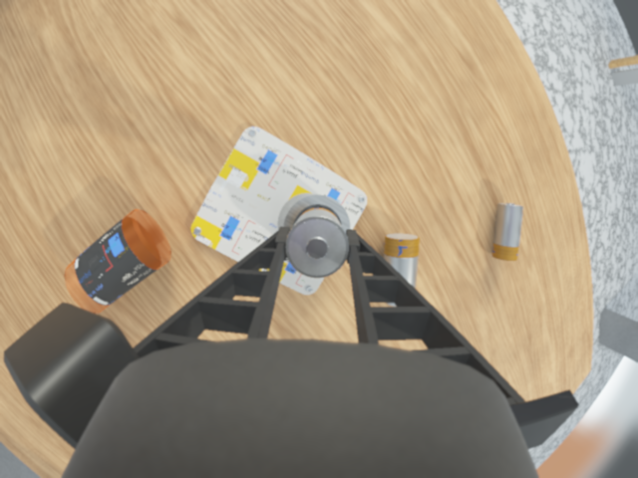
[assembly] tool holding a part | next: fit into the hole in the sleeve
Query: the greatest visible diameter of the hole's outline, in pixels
47
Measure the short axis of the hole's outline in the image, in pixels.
45
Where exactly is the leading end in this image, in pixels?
(317,230)
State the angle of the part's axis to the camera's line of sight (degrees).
8
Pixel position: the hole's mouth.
(317,229)
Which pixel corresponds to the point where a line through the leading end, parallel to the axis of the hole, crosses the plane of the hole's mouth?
(316,229)
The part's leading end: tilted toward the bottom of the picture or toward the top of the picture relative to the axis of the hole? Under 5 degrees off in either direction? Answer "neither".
neither
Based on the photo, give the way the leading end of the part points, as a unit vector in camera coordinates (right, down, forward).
[0.03, -0.17, 0.98]
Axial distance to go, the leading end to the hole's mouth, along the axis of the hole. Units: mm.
3 mm
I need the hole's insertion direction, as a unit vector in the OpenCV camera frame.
[-0.20, -0.18, 0.96]
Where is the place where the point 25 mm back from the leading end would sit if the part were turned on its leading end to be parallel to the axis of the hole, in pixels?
(329,238)
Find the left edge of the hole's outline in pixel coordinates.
(294,230)
